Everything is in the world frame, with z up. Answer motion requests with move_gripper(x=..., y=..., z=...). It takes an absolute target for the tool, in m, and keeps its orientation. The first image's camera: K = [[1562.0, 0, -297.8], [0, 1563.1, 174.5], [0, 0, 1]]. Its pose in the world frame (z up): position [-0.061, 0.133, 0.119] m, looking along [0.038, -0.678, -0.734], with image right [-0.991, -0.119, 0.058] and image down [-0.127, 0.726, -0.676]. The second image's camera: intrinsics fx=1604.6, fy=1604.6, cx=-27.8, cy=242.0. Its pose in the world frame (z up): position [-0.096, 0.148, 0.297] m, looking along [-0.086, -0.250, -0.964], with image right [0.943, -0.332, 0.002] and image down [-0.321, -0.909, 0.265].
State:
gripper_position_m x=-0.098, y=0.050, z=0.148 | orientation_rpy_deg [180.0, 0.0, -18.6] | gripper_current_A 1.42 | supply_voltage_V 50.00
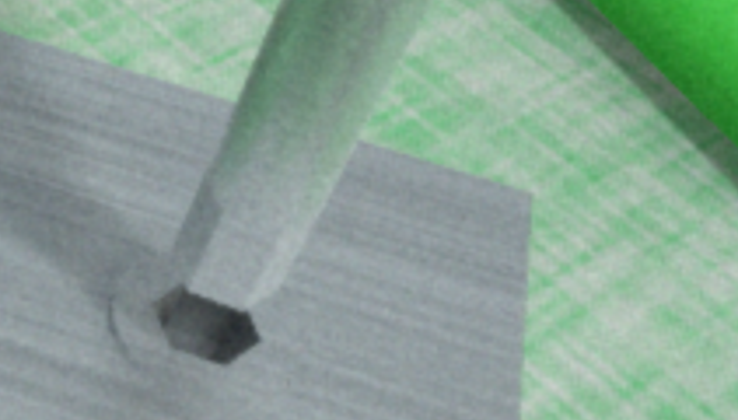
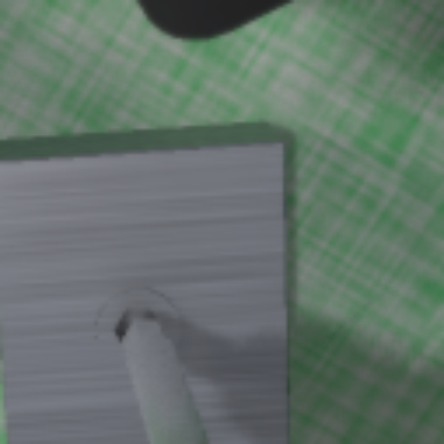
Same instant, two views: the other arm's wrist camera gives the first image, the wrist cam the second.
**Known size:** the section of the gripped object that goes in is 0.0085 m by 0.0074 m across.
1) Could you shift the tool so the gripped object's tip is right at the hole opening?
move_gripper(x=-0.099, y=0.050, z=0.141)
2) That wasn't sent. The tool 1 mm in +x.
move_gripper(x=-0.097, y=0.050, z=0.148)
